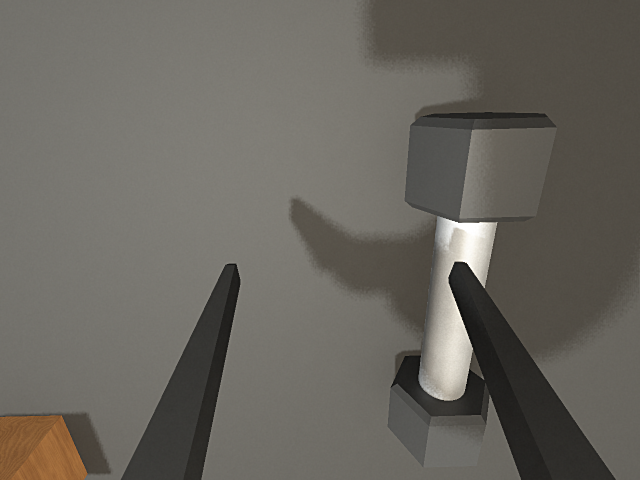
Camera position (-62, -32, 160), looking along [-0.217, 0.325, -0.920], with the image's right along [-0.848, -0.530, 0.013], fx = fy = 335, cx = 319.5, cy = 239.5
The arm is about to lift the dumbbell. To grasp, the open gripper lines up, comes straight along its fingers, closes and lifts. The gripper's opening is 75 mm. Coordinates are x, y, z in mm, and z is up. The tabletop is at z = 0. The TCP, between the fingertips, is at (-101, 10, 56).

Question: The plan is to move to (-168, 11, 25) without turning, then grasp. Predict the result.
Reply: It's held firmly, and lifts cleanly.
